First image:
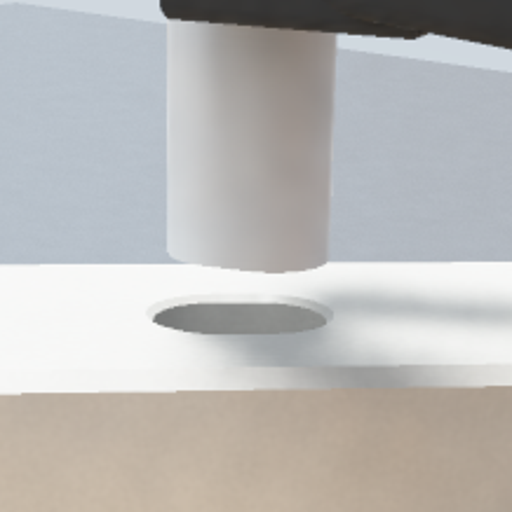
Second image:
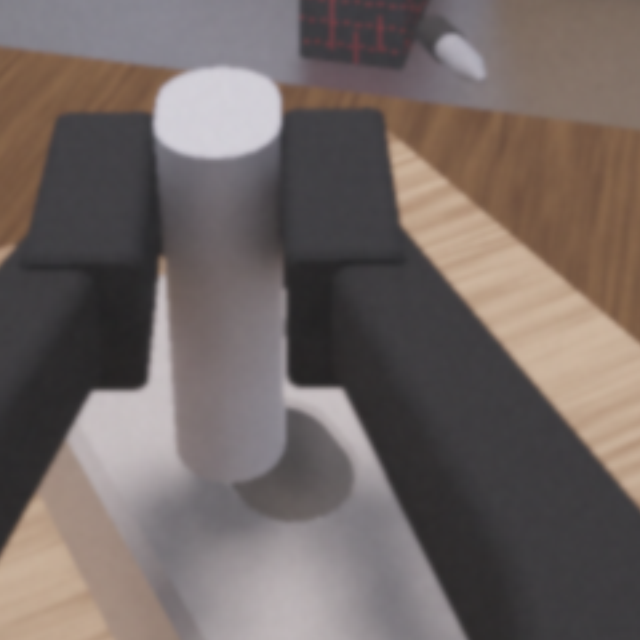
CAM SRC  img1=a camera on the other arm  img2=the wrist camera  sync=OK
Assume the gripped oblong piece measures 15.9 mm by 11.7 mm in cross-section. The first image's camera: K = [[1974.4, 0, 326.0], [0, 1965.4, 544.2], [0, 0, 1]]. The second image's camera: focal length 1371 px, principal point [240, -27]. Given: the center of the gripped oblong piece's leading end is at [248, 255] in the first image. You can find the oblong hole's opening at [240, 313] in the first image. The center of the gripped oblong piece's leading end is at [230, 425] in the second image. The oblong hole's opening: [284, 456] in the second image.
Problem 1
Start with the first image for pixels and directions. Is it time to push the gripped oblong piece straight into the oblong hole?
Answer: No. Twist the gripped oblong piece 29° anticlockwise, as seen from its upper end. Shift the gripped oblong piece 1 mm to the left and 6 mm away from the viewer. Then guide it straight in.
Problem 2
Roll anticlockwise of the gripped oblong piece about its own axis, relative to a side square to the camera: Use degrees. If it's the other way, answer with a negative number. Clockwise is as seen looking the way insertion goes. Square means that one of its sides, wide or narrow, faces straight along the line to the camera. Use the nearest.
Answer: -22
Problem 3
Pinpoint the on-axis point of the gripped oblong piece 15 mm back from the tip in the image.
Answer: [251, 99]
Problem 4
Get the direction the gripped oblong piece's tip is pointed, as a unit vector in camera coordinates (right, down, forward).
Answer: [-0.03, 0.92, 0.38]
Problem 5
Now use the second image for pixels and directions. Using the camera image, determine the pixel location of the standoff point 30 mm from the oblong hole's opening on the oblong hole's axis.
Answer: [280, 239]
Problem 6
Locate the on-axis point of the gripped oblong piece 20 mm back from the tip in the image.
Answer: [224, 277]
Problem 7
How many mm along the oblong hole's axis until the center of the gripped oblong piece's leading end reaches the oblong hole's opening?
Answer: 8 mm
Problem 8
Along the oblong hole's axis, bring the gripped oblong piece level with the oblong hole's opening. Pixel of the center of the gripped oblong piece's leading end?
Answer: [232, 478]
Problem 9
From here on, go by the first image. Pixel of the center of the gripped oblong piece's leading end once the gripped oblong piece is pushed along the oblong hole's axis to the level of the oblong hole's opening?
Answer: [247, 331]
